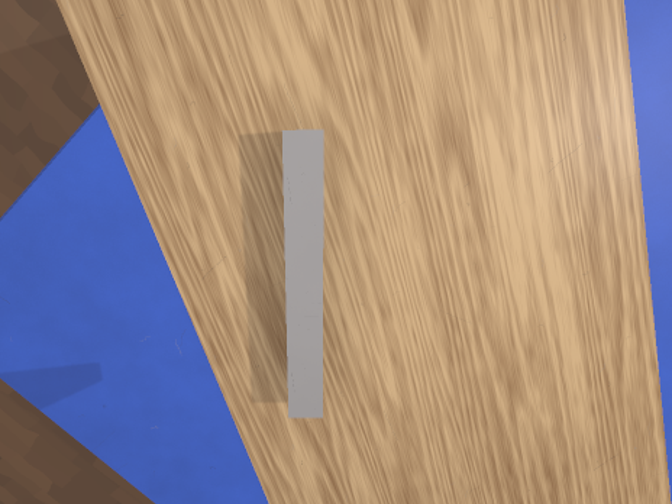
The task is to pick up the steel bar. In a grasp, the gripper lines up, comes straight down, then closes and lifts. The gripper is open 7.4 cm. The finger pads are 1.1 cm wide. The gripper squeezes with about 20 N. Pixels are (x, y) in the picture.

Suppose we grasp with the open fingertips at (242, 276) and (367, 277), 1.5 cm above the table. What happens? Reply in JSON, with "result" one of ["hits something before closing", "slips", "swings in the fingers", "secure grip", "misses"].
{"result": "secure grip"}
